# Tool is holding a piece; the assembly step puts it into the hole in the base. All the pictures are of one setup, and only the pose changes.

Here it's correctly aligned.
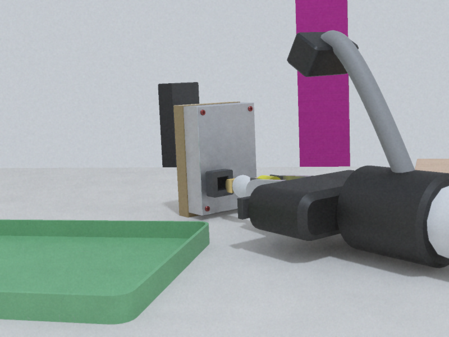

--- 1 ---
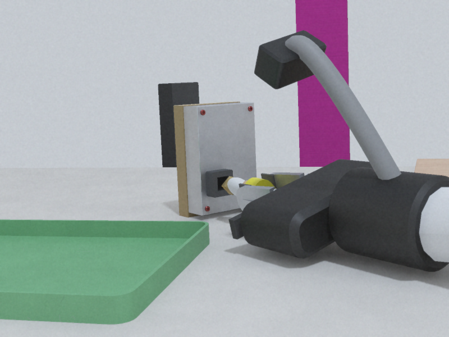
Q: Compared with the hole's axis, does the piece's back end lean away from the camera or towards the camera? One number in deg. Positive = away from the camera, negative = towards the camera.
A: -6
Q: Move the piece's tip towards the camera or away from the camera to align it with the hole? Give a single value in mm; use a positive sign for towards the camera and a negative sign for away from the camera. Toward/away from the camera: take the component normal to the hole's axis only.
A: -4
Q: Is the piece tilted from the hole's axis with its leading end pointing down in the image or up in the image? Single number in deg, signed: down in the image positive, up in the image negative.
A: -2

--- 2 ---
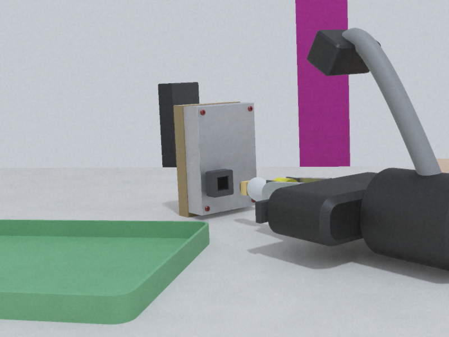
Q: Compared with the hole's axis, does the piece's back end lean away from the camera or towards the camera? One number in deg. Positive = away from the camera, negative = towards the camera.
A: 0
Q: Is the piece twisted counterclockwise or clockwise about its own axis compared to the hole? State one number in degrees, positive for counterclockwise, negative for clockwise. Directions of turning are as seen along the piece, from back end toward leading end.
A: 0
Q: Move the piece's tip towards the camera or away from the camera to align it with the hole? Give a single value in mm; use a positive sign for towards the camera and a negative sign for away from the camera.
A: 0
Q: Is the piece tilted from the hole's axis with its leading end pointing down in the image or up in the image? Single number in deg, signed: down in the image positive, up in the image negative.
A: 0

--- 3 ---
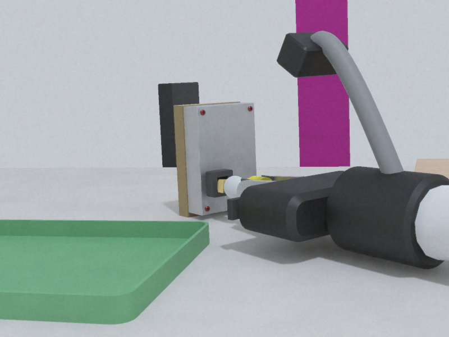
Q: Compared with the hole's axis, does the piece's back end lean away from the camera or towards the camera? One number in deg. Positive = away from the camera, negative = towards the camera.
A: 0
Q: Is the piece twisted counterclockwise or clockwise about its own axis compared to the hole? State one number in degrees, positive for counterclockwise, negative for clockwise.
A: -7
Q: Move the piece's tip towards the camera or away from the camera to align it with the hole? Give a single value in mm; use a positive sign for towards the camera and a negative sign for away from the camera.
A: -6
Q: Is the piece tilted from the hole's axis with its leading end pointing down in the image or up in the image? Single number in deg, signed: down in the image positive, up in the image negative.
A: 0
